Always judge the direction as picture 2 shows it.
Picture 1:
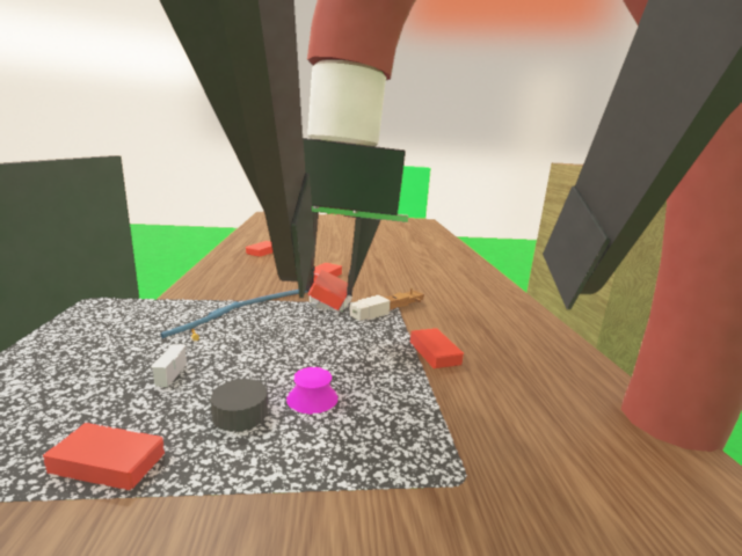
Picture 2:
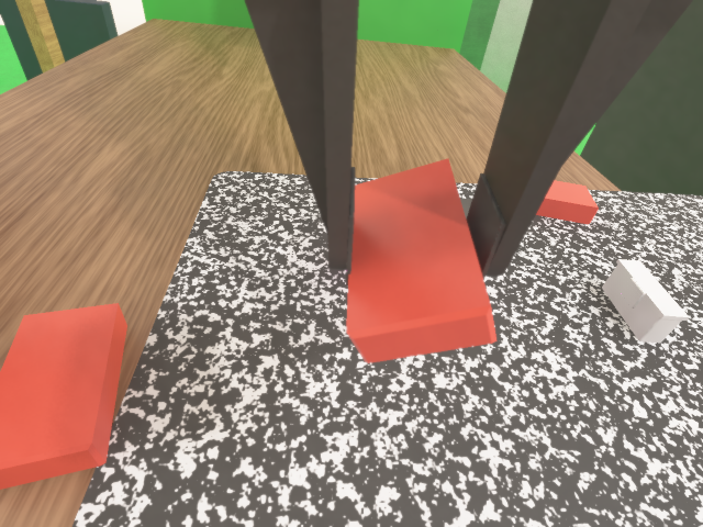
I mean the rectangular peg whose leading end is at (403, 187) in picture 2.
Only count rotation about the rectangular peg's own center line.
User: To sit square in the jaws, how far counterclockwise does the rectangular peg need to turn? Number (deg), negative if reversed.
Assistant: -22
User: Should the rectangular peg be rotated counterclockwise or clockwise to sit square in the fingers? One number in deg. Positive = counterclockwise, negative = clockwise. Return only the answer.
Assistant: -22
